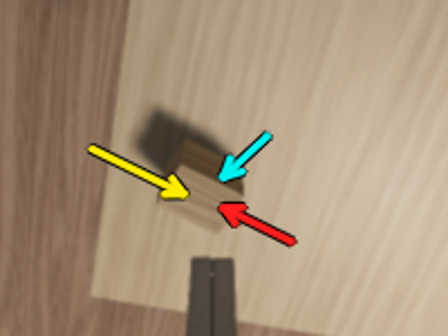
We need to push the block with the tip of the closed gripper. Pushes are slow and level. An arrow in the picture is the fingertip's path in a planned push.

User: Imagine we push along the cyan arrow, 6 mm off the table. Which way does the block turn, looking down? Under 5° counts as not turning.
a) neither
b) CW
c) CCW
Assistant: b
